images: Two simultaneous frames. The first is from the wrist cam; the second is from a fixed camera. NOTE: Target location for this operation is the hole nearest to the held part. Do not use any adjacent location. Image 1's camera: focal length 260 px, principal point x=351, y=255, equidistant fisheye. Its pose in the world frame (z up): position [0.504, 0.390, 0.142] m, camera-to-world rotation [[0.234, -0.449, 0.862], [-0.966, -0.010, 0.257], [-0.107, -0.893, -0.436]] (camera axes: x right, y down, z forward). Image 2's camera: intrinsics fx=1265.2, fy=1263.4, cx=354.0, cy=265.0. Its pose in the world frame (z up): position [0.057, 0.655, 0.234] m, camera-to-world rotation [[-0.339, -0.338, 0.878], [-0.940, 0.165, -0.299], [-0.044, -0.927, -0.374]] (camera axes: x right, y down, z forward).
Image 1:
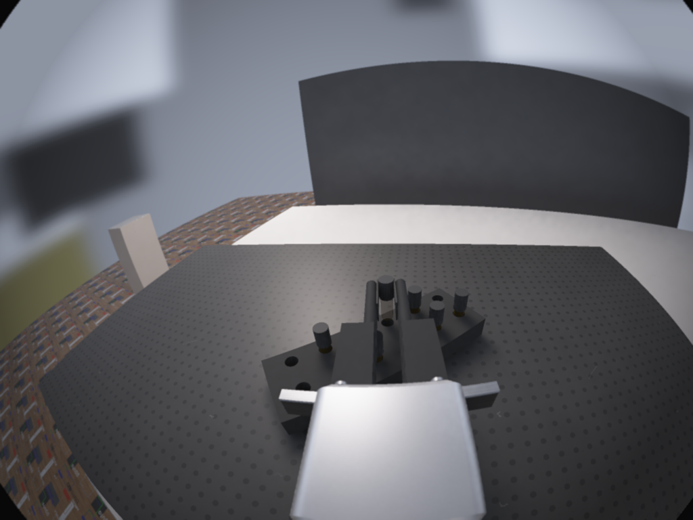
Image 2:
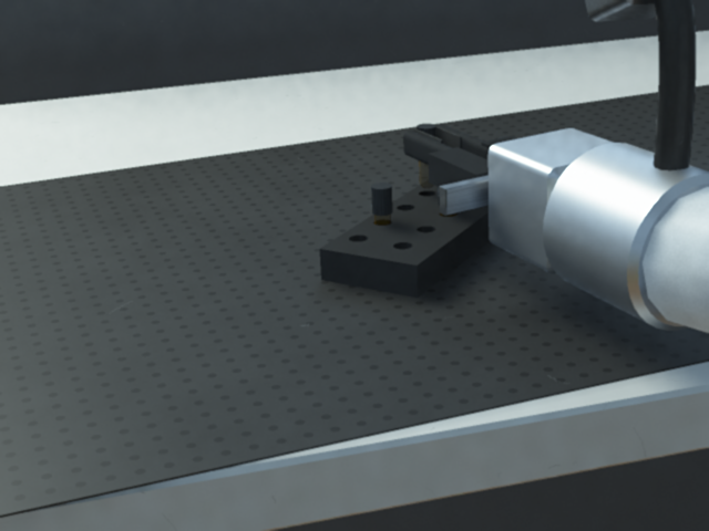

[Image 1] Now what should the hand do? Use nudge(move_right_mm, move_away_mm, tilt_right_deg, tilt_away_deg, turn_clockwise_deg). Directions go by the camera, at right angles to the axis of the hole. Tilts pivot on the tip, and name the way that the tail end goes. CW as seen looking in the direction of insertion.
nudge(0.0, 0.0, 0, 0, 0)
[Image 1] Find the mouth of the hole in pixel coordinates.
x=387, y=322
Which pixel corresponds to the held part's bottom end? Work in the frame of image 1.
x=387, y=319
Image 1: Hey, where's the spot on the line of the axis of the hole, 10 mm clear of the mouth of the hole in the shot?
x=387, y=311
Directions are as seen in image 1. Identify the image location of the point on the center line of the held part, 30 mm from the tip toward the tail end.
x=386, y=284
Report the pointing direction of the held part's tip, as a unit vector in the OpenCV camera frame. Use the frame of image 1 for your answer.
[0.10, 0.89, 0.44]
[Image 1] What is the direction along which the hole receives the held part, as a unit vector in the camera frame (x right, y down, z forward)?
[0.11, 0.89, 0.44]
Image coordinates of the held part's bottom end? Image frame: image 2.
x=427, y=188
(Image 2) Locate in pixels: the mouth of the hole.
x=427, y=193
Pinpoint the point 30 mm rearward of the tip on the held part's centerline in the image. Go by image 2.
x=426, y=133
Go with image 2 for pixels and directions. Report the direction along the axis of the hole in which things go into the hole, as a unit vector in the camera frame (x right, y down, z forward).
[0.04, 0.93, 0.37]
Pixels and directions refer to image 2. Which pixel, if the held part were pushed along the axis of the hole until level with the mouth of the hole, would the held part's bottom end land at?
x=427, y=193
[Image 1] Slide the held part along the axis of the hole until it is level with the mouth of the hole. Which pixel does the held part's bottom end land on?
x=387, y=322
